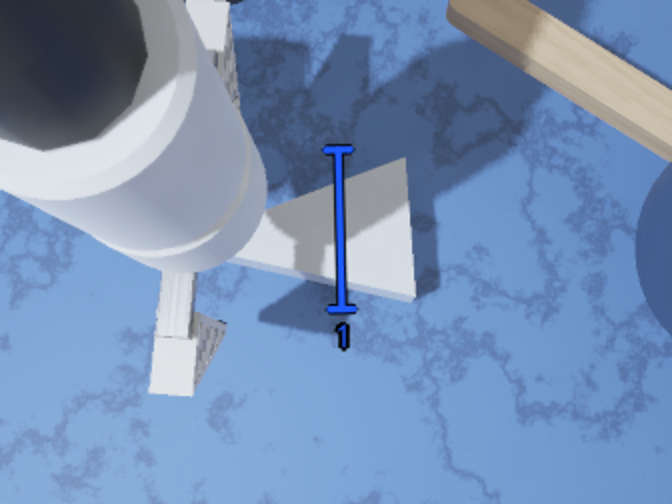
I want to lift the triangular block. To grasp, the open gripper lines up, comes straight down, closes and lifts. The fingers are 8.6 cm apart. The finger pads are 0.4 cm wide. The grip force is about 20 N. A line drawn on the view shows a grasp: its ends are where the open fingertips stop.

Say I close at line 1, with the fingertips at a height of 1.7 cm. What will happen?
It's held firmly, and lifts cleanly.
